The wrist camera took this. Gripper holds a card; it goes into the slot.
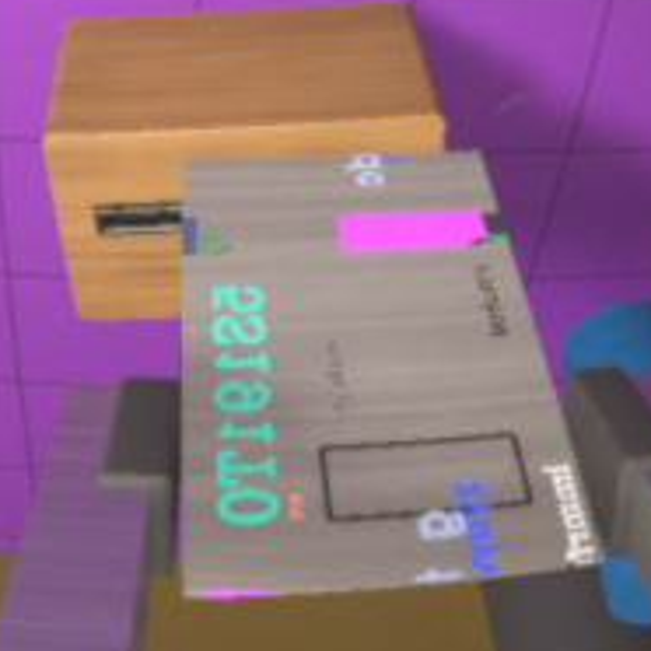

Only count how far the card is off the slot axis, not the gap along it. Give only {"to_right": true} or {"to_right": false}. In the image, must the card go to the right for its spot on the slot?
{"to_right": false}

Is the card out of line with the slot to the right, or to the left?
right

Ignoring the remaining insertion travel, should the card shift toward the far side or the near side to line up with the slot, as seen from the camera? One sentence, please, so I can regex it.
It should shift toward the far side.

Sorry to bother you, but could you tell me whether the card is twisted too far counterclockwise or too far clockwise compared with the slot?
Clockwise

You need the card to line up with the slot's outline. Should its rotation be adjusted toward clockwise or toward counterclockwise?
It should be adjusted toward counterclockwise.
